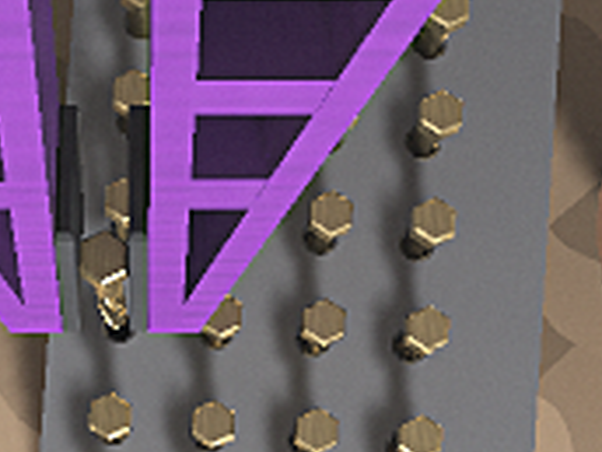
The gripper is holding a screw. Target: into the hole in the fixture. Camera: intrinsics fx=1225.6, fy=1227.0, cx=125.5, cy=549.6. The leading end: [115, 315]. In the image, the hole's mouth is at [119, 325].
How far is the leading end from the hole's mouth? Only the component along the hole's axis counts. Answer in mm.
Unclear from nearly end-on: roughly 0 to 14 mm. A look from the side would help.
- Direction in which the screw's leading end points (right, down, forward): [0.03, 0.02, 1.00]
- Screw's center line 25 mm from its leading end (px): [104, 259]
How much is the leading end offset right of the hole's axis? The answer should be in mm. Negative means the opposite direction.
-0.4
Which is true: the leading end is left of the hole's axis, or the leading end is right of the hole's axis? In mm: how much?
Left, 0.4 mm
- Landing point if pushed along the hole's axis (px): [116, 329]
